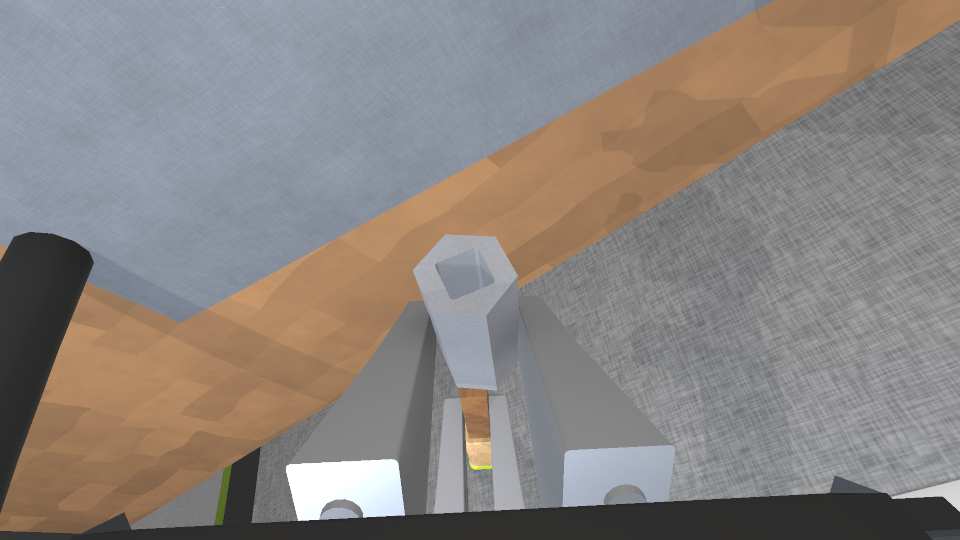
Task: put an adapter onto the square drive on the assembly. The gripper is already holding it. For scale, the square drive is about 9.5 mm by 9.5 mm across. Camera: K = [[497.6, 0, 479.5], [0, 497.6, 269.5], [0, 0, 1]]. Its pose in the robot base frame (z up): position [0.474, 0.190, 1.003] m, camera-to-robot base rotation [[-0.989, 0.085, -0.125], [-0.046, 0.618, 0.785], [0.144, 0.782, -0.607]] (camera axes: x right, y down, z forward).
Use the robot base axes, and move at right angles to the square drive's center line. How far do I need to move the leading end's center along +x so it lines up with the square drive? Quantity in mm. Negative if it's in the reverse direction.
3
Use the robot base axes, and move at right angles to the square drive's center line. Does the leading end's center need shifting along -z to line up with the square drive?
yes
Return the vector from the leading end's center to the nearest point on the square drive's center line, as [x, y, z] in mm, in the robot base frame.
[3.4, 0.1, -3.4]
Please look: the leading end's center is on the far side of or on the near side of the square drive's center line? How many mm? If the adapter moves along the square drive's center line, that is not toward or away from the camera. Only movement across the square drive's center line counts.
3 mm to the near side
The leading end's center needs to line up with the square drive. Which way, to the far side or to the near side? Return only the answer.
far side
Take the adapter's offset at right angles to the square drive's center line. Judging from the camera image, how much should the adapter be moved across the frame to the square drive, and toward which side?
3 mm toward the left
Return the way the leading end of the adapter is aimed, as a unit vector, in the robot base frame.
[-0.14, 0.99, -0.08]
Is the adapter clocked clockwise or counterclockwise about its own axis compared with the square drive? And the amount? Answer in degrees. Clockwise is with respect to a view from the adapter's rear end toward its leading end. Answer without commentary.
21° counterclockwise
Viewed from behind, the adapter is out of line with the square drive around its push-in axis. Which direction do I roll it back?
Clockwise
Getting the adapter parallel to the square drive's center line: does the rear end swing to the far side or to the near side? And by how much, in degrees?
0°
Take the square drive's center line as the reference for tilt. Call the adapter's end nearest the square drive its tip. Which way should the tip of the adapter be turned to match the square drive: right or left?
Left
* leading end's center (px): (481, 356)
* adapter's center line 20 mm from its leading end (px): (474, 325)
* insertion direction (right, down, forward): [0.04, 0.54, 0.84]
